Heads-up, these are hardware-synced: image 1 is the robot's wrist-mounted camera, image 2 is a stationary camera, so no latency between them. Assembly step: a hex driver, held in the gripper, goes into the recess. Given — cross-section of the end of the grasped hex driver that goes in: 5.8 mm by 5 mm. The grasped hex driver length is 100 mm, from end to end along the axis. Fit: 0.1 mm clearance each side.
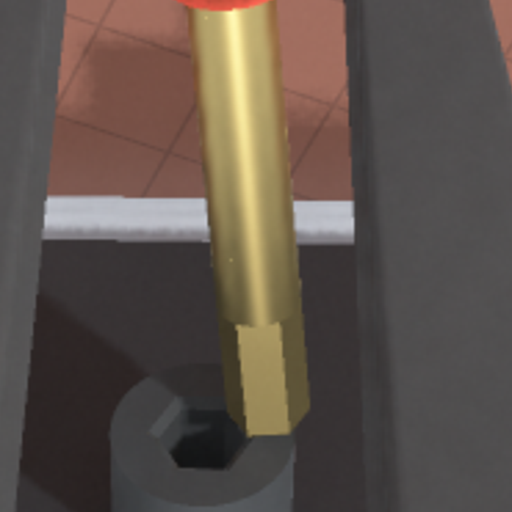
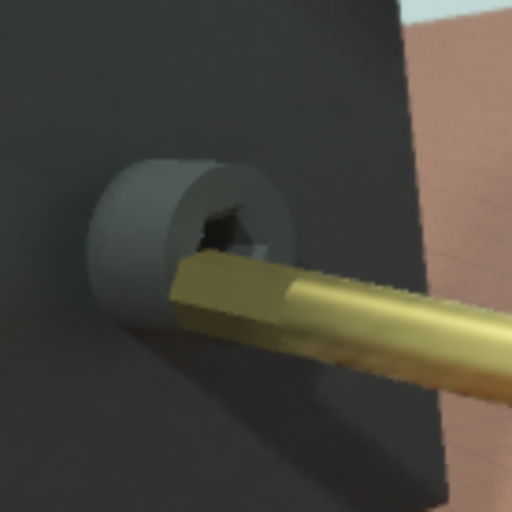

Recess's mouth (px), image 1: (202, 432)
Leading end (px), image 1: (268, 414)
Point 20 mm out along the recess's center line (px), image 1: (204, 223)
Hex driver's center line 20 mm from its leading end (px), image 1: (247, 178)
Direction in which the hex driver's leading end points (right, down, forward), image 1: [0.07, 0.89, 0.44]
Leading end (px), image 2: (191, 288)
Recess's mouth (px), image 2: (231, 255)
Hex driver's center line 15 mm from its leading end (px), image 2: (366, 327)
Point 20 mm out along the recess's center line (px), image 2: (446, 272)
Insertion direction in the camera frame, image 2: [-0.71, -0.10, 0.69]
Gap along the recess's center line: 0.6 mm
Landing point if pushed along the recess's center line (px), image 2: (186, 287)
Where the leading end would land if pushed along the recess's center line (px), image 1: (268, 419)
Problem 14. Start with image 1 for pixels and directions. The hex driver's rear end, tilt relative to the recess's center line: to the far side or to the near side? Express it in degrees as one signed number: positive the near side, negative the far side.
-7.8
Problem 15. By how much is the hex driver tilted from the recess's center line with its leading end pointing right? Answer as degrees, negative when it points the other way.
5.3
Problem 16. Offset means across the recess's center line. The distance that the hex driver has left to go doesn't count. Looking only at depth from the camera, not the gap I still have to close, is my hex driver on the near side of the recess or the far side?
It's on the far side.
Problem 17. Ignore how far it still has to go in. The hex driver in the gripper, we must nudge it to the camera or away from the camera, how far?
To the camera, 1.3 mm.
